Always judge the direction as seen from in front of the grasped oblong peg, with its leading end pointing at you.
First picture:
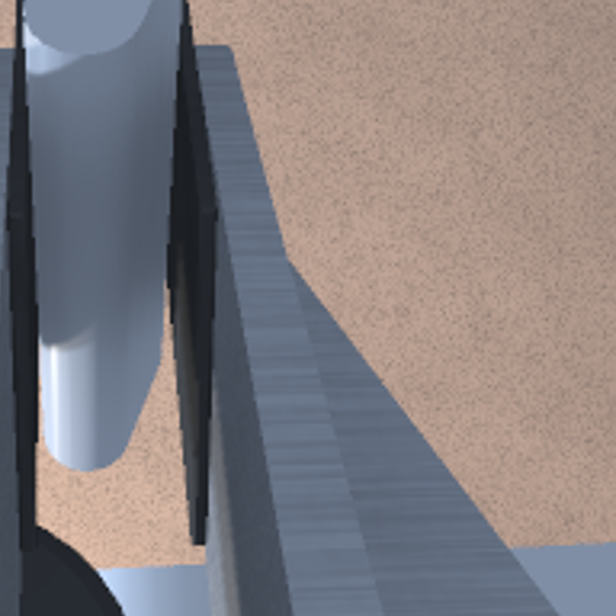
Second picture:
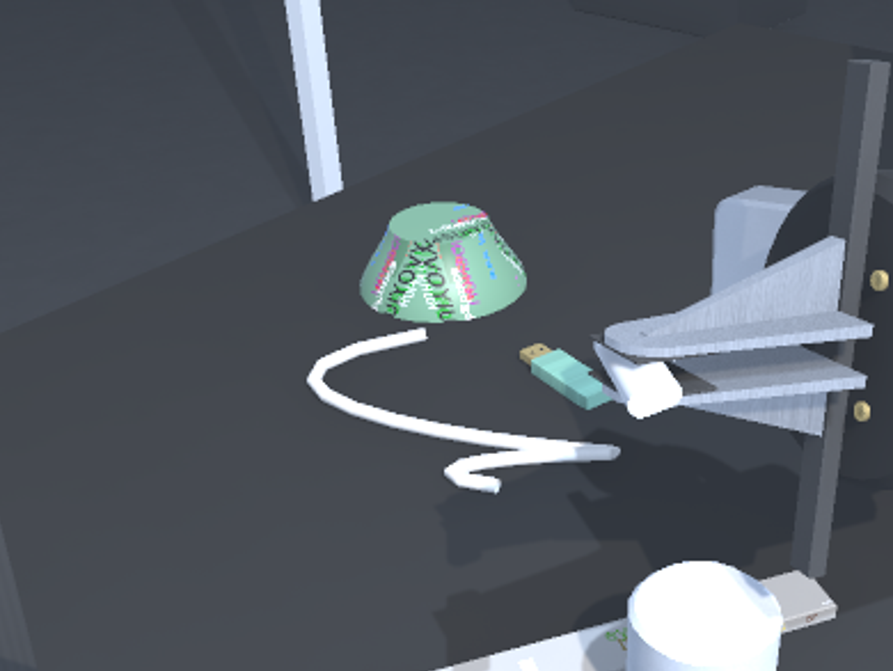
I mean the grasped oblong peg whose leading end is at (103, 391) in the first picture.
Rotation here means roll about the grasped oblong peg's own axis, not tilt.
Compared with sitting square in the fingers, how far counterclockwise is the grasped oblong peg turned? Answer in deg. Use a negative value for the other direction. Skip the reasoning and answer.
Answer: 22
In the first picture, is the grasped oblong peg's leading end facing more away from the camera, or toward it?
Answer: away
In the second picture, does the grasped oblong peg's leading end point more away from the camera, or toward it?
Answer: toward
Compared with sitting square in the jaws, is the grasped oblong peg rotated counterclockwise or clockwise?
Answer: counterclockwise
